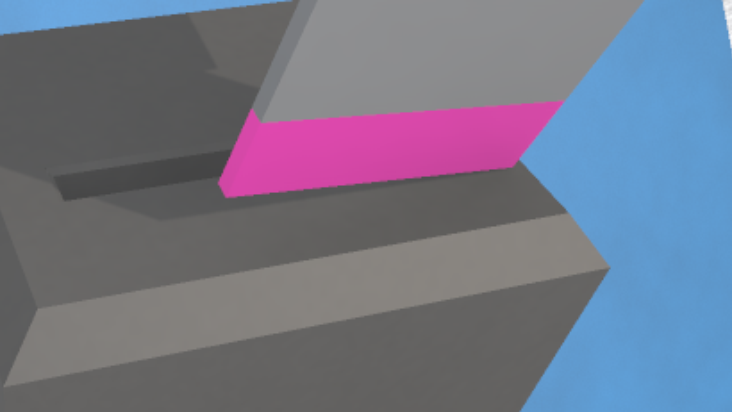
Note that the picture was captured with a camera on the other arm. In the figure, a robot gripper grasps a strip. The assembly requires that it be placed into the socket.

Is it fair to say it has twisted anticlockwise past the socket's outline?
Yes
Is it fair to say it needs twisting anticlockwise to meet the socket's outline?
No
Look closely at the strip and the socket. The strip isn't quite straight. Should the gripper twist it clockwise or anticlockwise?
clockwise
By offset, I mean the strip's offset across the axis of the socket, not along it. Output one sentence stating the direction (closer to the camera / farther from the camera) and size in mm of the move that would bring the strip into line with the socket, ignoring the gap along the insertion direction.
Move it 1.1 mm farther from the camera.
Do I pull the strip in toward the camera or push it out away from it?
Push it out away from the camera, 1.1 mm.
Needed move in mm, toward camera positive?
-1.1 mm
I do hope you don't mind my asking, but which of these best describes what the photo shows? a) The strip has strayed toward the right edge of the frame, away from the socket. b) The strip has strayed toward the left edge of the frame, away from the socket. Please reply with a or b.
a
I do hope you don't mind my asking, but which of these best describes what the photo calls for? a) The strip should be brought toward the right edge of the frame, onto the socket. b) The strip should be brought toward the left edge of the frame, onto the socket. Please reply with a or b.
b
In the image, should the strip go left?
Yes
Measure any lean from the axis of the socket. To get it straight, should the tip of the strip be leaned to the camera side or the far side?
Lean it 3° to the camera side.
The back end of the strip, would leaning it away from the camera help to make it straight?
Yes
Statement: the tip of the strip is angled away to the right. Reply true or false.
false
